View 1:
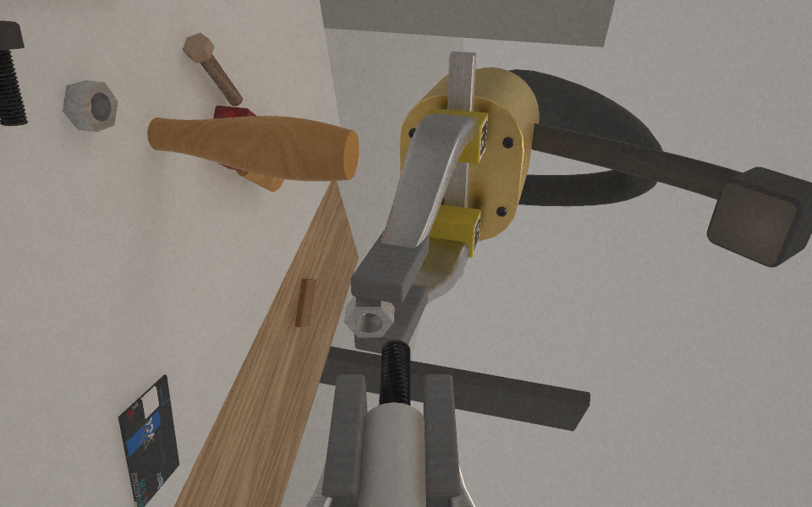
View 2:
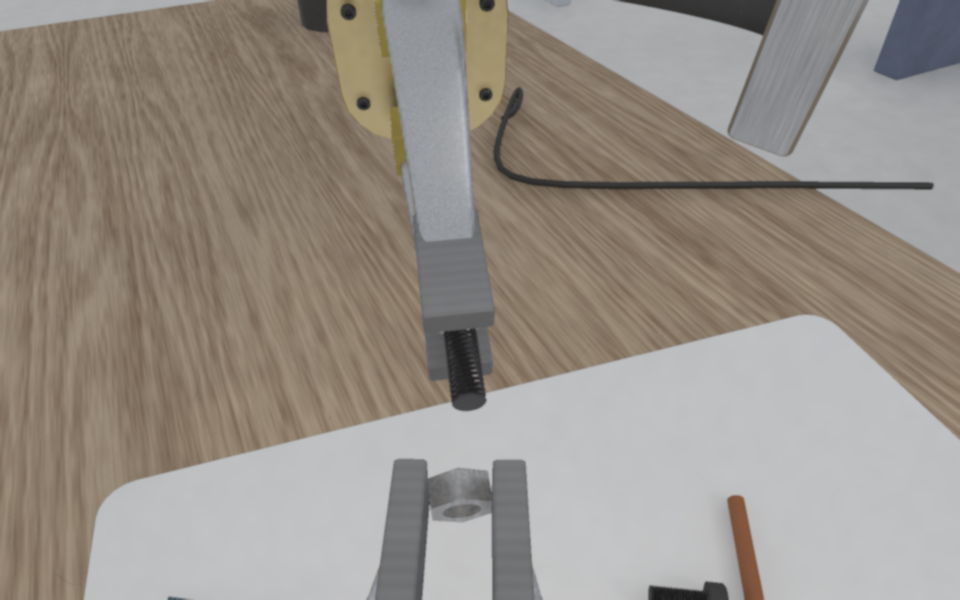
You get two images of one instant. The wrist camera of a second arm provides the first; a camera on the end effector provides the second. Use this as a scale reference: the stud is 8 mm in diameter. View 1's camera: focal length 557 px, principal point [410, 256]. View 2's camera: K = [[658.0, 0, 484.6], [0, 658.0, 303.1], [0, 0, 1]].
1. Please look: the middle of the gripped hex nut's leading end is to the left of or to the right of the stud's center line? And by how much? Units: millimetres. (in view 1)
8 mm left

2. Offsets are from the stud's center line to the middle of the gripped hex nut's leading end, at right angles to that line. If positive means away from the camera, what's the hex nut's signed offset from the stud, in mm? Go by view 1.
+5 mm

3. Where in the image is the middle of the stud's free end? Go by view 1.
[396, 349]

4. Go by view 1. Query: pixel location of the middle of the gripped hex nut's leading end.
[368, 323]

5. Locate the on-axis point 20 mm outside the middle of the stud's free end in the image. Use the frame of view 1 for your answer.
[397, 298]

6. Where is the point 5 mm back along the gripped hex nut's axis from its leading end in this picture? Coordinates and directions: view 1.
[369, 311]

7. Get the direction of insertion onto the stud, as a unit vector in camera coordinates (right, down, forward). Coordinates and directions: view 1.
[0.00, 0.63, -0.78]

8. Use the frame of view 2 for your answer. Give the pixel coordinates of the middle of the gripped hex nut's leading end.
[458, 480]

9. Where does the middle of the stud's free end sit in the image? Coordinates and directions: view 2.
[469, 403]

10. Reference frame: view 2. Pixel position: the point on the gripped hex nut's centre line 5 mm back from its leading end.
[461, 502]

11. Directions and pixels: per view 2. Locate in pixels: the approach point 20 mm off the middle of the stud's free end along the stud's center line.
[481, 492]

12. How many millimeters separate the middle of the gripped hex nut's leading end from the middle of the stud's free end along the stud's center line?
14 mm

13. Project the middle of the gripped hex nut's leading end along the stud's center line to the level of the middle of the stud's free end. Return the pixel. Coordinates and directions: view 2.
[451, 422]

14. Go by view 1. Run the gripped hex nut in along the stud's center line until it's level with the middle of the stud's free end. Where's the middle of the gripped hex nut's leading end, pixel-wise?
[366, 358]
